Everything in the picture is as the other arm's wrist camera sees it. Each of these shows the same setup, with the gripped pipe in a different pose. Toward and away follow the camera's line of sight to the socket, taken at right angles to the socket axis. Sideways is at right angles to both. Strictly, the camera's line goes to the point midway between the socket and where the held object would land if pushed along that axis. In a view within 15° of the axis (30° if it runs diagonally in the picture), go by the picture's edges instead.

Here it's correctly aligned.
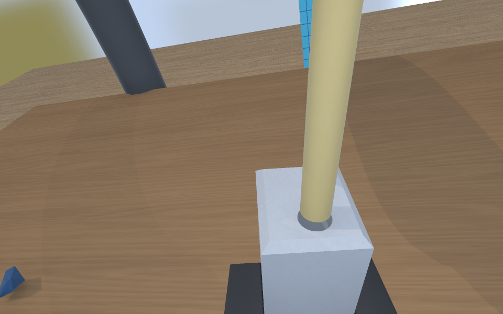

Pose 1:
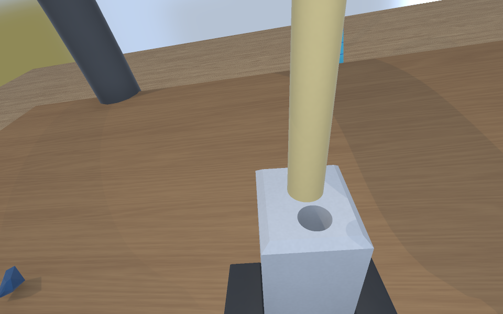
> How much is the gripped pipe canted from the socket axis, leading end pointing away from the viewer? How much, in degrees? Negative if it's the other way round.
0
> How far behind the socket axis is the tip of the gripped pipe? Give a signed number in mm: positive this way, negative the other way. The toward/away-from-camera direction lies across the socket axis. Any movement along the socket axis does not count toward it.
-4.9
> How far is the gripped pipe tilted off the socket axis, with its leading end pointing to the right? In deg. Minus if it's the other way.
0
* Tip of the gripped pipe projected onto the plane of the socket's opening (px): (302, 232)
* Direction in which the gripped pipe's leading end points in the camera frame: [0.05, 0.80, 0.59]
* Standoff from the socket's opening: 13.1 mm

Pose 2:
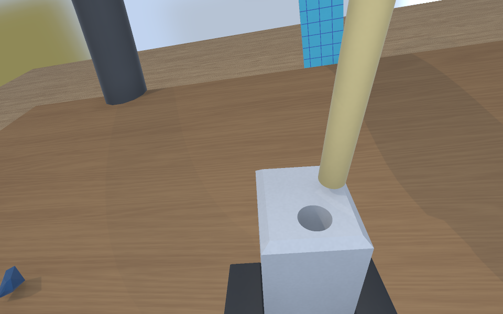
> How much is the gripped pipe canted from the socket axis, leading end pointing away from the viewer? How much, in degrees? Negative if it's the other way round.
+7
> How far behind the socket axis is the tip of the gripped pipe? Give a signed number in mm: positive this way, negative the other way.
+12.1
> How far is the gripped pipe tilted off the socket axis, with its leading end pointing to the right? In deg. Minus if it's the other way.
-3
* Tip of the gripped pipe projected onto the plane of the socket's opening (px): (330, 186)
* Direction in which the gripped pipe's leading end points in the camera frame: [0.04, 0.72, 0.69]
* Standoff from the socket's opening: 2.7 mm

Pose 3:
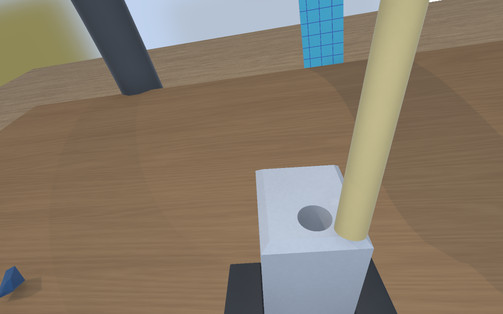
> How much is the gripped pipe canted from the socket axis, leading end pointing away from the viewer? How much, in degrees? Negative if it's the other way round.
-14
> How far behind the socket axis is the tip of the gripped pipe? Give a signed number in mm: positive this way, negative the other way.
-2.5
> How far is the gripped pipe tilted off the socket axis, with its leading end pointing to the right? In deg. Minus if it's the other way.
-2
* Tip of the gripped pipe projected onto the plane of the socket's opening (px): (349, 233)
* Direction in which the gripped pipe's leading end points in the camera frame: [-0.05, 0.91, 0.41]
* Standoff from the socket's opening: 1.0 mm

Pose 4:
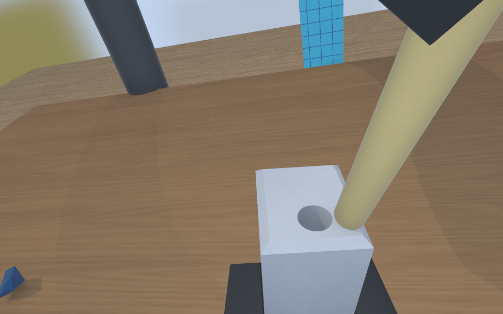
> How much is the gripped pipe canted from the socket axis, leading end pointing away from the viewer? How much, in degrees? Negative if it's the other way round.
+17
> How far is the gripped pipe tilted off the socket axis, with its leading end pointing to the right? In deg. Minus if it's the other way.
-6
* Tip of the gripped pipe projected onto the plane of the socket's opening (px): (348, 218)
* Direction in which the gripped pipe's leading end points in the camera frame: [0.05, 0.58, 0.81]
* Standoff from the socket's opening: 1.3 mm

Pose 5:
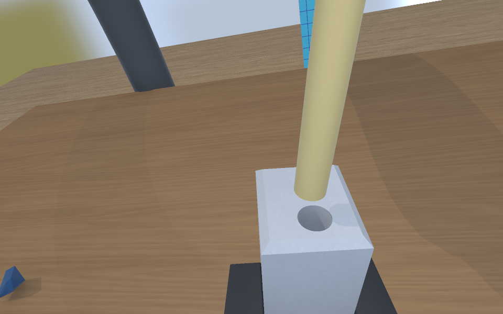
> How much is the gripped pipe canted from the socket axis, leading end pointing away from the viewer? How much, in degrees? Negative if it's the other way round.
0
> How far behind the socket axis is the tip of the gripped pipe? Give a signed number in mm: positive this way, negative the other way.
+0.6
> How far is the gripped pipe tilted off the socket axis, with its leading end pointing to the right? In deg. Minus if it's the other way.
-3
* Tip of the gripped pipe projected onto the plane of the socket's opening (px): (307, 215)
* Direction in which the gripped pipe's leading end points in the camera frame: [0.00, 0.80, 0.60]
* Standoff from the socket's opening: 8.2 mm

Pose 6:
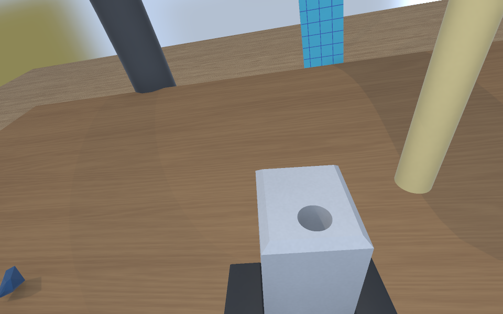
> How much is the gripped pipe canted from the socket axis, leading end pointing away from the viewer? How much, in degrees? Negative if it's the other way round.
0
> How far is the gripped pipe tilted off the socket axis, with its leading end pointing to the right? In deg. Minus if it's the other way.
0
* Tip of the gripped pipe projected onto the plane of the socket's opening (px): (399, 218)
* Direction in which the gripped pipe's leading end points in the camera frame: [0.05, 0.81, 0.59]
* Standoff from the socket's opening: 11.3 mm

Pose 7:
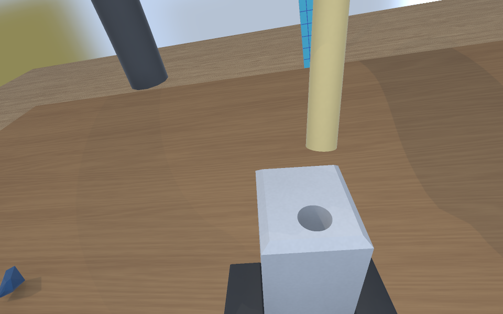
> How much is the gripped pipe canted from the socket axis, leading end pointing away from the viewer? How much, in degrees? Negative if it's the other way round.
-16
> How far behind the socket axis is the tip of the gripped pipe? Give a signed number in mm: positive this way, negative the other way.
+9.9
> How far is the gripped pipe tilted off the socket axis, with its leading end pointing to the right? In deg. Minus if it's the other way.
+2
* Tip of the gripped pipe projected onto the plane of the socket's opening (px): (316, 189)
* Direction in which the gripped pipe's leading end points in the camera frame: [0.01, 0.94, 0.35]
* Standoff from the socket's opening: 13.8 mm
